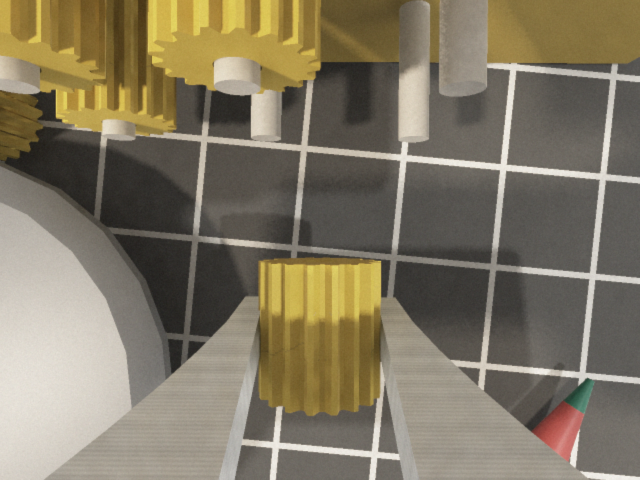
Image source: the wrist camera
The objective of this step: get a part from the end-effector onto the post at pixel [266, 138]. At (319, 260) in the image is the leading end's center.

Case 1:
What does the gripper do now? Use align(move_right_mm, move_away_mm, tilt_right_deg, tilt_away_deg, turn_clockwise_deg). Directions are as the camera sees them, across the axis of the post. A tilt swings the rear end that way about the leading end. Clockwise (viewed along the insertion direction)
align(-10.1, 10.2, 0, 0, 0)
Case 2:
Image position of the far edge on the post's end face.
(267, 141)
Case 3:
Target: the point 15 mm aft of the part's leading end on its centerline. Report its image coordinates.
(319, 346)
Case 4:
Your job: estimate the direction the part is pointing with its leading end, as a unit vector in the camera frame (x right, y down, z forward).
[0.00, -1.00, -0.01]
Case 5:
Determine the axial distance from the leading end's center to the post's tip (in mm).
23.4 mm
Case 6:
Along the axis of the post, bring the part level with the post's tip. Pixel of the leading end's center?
(320, 126)
